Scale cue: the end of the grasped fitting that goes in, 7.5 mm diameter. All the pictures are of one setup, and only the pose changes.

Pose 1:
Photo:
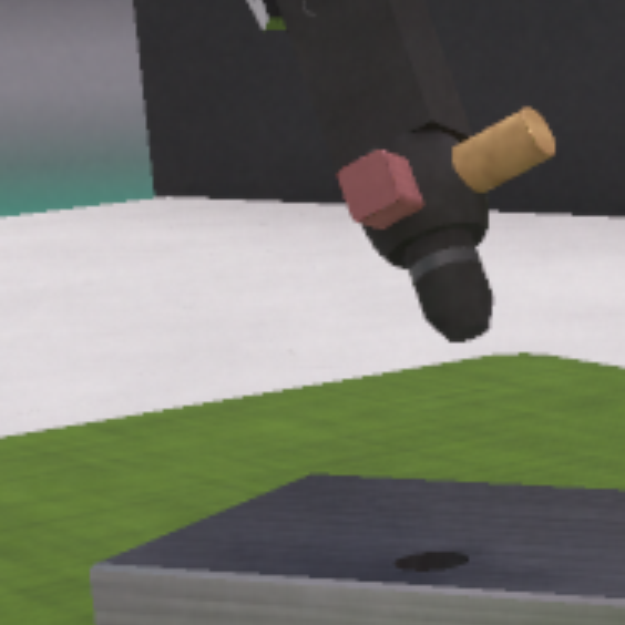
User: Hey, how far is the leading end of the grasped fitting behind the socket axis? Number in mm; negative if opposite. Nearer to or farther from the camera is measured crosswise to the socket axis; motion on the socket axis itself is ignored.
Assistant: 2.5
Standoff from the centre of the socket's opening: 23.5 mm

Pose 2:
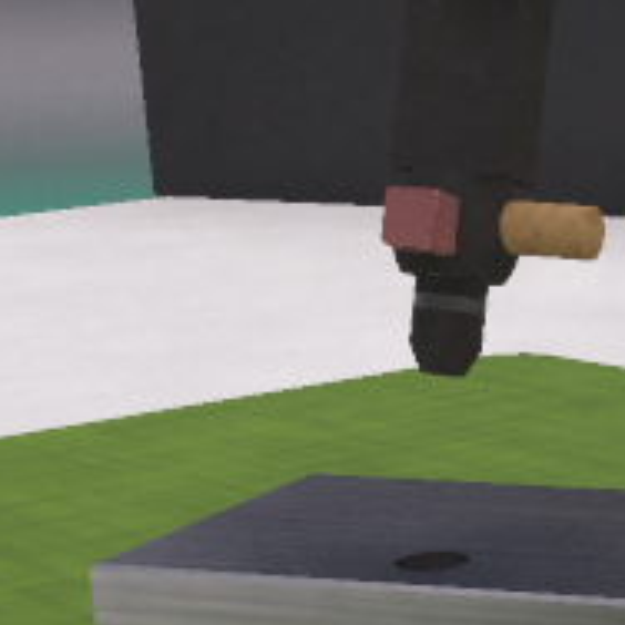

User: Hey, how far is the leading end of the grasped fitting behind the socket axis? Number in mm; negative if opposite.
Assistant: 2.5
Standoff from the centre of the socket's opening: 19.2 mm
